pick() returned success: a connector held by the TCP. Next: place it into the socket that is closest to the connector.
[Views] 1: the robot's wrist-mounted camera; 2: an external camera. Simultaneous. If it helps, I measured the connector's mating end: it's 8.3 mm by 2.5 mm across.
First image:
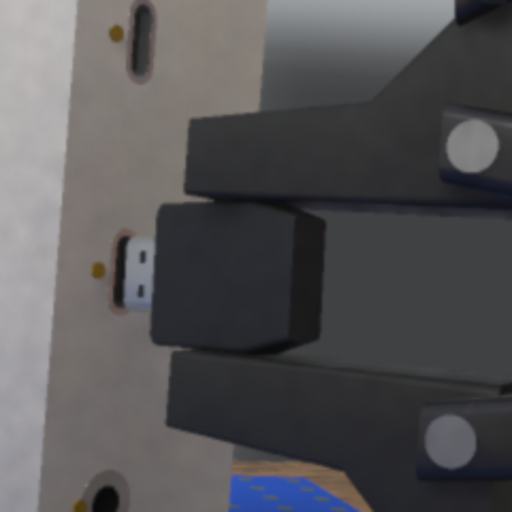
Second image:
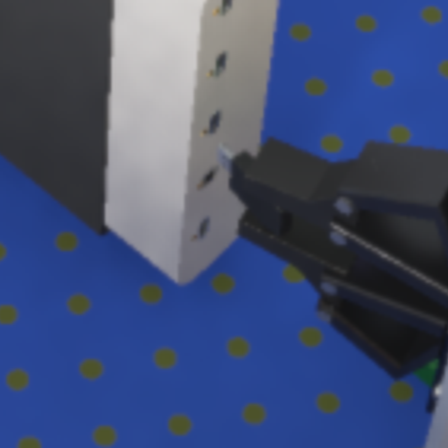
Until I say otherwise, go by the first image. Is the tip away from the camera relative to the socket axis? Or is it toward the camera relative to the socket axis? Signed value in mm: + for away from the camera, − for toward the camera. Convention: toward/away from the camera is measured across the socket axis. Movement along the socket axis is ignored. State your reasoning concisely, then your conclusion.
The first image: tip at (133, 274), socket at (123, 272)
The second image: tip at (221, 151), socket at (214, 122)
Let g be the gap along the axis, d the offset away from the first image's camera, and s the offset downward in the first image
s ≈ 0.1 mm
In the first image it looks 1.1 mm out along the axis: 0.7 g + 0.71 d = 1.1
In the second image it looks 5.3 mm across the axis (down is positive): -0.87 d + 0.49 s = 5.3
Solving: g = 7.7 mm, d = -6.0 mm
So: -6.0

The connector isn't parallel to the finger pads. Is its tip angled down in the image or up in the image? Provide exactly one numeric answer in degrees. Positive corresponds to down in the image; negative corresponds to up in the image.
2

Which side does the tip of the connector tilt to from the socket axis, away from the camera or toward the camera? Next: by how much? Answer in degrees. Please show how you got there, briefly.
If it were straight, the connector would be seen about 45° from end-on
It's seen about 35° from end-on
Its rear end leans 45 - 35 = 10° toward the camera, so its tip points away from the camera
So: Away, 10°

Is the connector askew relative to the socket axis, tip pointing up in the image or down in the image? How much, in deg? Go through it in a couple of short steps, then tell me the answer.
Tip at (133, 274)
20 mm back along its center line: (251, 277)
If it were straight, that would be at (275, 285)
The difference has a component of 6.2 px up in the image
At about 10.0 px/mm, that's 6.2 / 10.0 = 0.6 mm
Its rear end leans asin(0.6 / 20) = 2° that way, so its tip points down in the image
So: Down, 2°
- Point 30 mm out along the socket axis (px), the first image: (329, 288)
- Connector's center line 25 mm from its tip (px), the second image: (278, 213)
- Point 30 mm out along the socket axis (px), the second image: (297, 186)
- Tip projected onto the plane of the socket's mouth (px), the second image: (200, 135)
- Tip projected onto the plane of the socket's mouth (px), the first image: (85, 270)

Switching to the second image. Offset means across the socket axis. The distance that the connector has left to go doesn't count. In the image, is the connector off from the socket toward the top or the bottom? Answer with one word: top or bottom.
bottom
